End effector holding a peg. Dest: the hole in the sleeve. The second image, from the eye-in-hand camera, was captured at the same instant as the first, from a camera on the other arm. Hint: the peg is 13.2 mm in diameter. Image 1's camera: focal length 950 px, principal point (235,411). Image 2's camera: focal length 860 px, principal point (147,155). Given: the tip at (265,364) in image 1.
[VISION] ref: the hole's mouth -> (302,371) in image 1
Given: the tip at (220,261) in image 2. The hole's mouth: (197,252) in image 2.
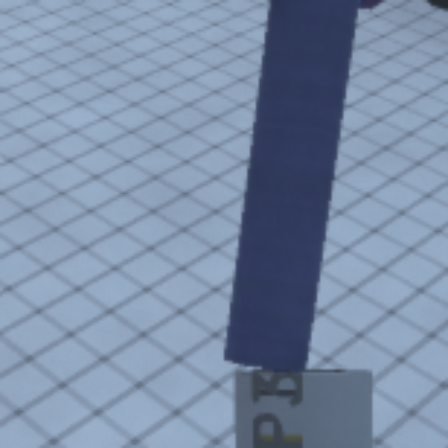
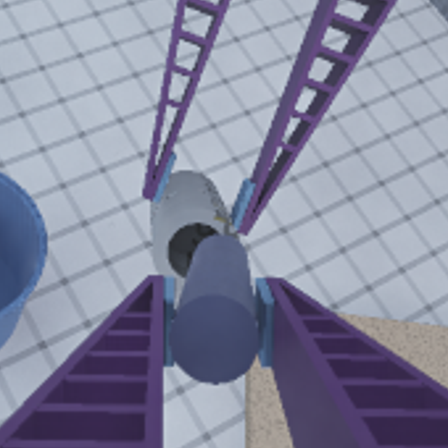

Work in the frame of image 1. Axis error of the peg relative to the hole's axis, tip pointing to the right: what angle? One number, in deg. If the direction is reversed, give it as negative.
-8.3
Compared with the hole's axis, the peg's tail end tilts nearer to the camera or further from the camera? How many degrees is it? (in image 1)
4.6 degrees nearer
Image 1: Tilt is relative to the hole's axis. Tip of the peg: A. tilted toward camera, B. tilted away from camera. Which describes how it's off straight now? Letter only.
B
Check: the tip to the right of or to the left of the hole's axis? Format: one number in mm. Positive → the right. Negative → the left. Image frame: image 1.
-5.9
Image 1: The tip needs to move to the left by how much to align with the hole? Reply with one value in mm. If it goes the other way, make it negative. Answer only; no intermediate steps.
-5.9
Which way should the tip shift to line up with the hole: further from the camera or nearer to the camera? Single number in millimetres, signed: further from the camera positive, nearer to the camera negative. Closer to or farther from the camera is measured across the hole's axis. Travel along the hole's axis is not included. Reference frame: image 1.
0.3
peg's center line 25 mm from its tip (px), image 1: (287,202)
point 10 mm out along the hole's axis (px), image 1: (302,307)
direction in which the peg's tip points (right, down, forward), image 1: [-0.13, 0.98, 0.16]
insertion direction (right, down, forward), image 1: [0.01, 1.00, 0.08]
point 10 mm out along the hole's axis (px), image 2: (199,263)
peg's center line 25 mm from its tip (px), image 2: (219,278)
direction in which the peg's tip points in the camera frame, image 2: [0.10, -0.02, 1.00]
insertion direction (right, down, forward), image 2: [0.00, -0.15, 0.99]
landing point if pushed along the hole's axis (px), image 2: (220,260)
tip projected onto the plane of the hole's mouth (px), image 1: (265,371)
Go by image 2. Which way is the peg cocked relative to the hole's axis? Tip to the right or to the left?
right
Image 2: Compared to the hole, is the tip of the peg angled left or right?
Right.
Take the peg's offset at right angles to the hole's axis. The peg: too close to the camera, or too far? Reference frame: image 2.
Too far
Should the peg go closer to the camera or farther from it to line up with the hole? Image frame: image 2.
Closer
